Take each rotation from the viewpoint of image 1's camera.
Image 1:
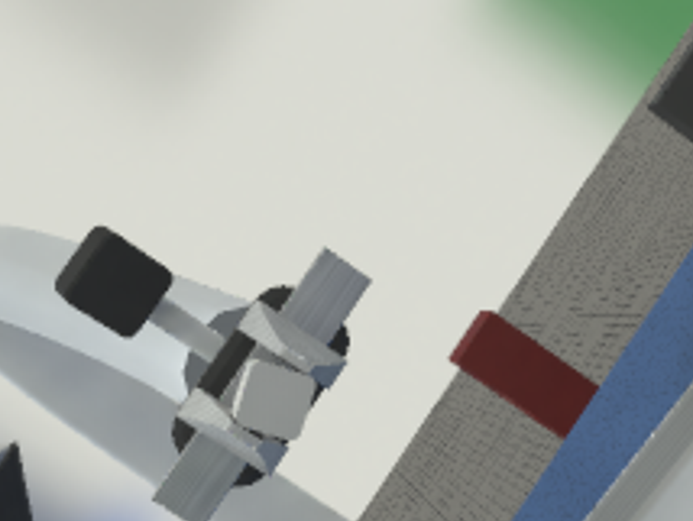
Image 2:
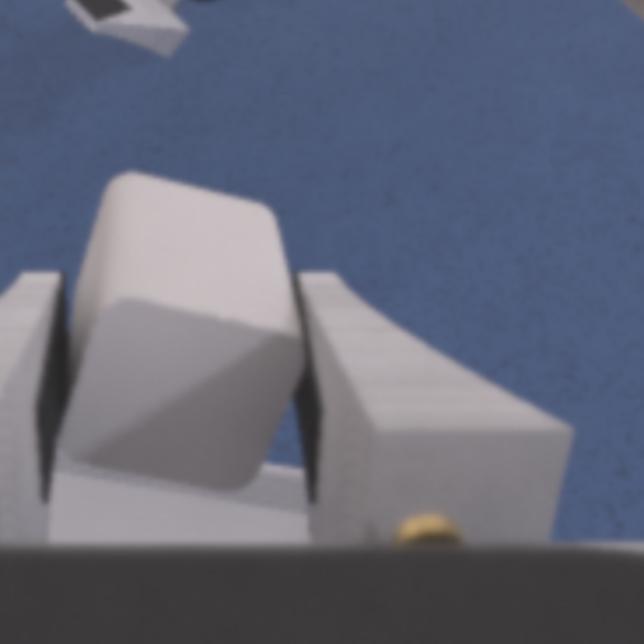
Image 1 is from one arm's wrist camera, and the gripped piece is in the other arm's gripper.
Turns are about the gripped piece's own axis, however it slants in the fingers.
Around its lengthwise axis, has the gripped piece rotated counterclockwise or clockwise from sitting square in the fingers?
counterclockwise

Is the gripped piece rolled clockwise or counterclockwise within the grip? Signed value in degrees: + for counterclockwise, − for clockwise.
16.6
